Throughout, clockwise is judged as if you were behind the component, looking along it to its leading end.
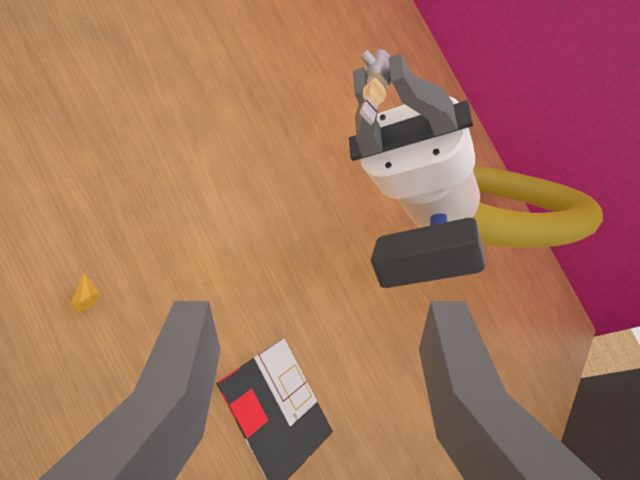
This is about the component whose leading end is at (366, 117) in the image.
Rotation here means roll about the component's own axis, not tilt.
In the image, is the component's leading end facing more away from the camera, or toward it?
Toward
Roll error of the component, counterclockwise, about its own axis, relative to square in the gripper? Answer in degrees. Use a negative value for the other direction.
-22
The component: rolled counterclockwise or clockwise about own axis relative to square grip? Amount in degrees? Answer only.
Clockwise, 22°
